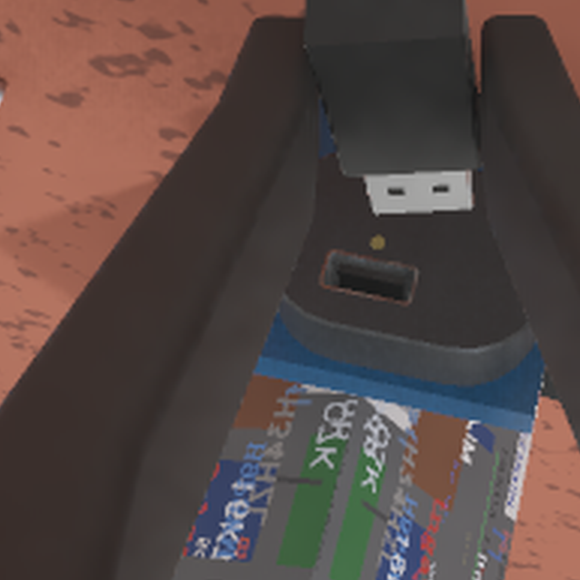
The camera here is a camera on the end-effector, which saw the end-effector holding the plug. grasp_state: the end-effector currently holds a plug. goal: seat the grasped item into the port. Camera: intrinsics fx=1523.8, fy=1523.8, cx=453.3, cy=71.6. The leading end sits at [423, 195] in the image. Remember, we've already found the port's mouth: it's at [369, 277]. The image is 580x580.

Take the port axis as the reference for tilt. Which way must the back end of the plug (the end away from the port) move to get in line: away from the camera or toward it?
Toward it
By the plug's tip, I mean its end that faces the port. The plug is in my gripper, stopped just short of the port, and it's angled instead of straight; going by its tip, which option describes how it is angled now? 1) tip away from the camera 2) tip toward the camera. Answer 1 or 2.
2
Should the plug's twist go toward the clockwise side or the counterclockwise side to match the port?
clockwise
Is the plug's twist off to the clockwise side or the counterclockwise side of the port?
counterclockwise
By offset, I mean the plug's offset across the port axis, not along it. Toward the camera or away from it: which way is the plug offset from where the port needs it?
Toward
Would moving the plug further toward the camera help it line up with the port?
No
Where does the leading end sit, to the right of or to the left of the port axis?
Right
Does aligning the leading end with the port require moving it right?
No
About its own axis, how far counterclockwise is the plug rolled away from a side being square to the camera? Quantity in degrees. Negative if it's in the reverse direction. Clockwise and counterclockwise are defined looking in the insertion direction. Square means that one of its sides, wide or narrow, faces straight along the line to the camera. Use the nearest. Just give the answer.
-10
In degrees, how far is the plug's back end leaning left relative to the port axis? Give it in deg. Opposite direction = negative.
+6
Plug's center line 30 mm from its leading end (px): [395, 62]
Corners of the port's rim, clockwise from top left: [330, 251], [416, 270], [408, 303], [321, 284]
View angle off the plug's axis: 28 deg
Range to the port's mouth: 21.8 cm
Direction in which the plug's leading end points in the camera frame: [0.08, 0.53, 0.84]
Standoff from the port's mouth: 34.5 mm
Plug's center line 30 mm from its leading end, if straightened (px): [425, 67]
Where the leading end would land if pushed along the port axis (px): [421, 305]
